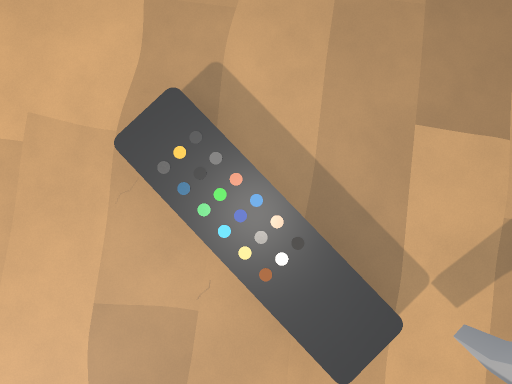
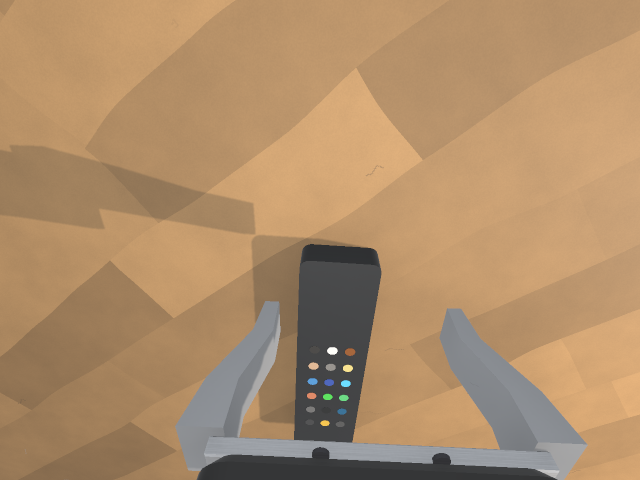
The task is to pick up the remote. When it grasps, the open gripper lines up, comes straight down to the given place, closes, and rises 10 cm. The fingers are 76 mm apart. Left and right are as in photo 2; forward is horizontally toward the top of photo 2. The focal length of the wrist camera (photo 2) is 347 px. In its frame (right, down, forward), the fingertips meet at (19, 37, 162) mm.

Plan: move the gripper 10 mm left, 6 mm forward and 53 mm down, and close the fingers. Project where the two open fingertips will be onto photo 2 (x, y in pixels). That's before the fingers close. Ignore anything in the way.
(274, 247) and (402, 252)

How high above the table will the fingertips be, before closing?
11 mm

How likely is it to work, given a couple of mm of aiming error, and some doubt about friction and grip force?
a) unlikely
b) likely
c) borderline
c

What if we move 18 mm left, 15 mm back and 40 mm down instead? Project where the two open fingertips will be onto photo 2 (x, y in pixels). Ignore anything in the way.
(260, 289) and (389, 294)

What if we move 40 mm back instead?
(284, 374) and (429, 380)
